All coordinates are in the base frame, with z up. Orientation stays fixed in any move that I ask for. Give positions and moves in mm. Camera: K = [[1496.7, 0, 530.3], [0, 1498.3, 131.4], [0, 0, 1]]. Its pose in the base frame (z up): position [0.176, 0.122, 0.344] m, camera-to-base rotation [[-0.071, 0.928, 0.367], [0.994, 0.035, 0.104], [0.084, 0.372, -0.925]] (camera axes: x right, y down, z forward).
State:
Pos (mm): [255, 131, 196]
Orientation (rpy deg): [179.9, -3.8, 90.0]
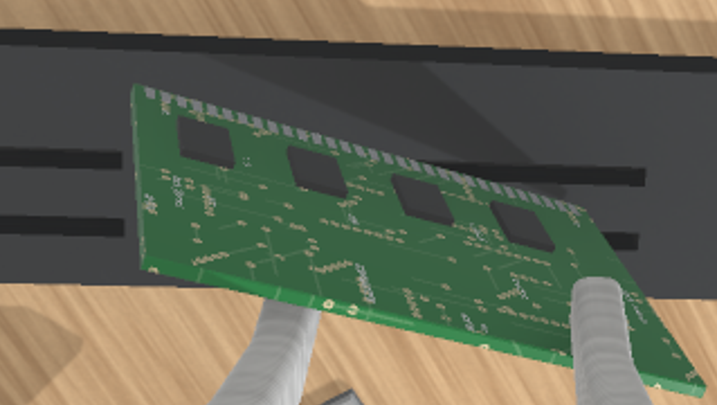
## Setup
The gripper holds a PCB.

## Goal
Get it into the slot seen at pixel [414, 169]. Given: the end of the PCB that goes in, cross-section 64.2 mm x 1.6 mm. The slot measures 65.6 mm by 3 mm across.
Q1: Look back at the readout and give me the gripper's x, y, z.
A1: [255, 131, 196]
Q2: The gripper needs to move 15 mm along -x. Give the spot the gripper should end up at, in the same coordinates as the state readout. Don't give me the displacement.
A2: [240, 131, 196]
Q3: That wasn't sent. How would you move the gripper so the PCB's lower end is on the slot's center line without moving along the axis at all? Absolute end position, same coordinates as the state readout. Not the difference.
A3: [260, 137, 196]
